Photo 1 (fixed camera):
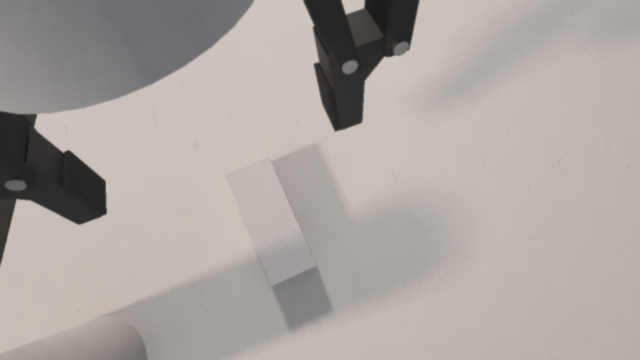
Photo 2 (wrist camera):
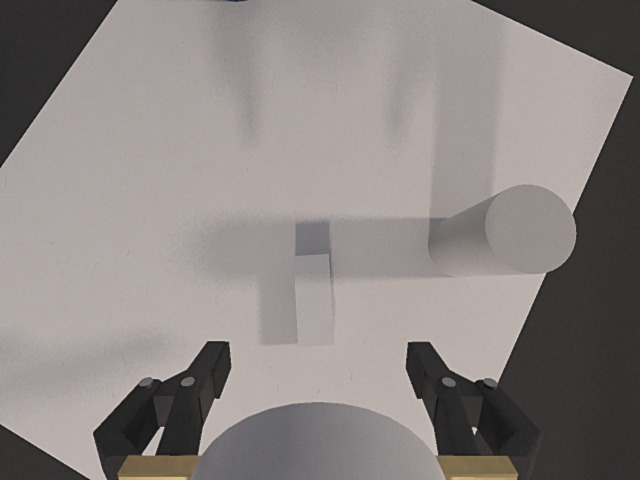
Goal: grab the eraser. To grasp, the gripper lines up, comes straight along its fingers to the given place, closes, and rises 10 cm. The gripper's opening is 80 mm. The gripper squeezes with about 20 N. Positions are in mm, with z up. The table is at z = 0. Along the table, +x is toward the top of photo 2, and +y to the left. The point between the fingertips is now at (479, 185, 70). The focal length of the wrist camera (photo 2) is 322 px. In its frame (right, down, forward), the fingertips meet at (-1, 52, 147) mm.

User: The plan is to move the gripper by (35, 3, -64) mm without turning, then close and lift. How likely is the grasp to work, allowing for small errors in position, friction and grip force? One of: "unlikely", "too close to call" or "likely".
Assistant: likely

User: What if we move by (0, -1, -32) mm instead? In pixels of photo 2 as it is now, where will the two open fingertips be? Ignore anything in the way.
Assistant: (248, 341) and (393, 341)

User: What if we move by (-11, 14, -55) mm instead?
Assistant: (232, 352) and (361, 353)

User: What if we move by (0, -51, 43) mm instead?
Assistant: (352, 383) and (597, 383)

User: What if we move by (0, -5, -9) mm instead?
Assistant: (246, 350) and (411, 350)

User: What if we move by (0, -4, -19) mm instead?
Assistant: (249, 346) and (404, 346)

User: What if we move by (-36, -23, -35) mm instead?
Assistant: (287, 407) and (432, 407)

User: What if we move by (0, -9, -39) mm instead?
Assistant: (264, 339) and (403, 339)
